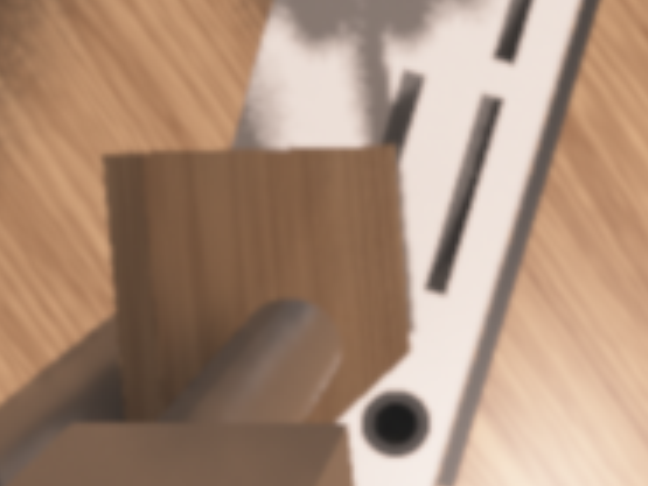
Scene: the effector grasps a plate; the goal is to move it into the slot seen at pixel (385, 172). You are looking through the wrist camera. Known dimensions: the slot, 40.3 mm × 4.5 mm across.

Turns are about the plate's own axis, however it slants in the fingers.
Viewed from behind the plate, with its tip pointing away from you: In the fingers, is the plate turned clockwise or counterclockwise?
counterclockwise
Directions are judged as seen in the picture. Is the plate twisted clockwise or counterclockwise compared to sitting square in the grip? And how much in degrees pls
counterclockwise, 4 degrees
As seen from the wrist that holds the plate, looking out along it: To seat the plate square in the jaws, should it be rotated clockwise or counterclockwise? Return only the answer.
clockwise
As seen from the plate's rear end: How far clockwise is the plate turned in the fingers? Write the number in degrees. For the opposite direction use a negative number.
-4
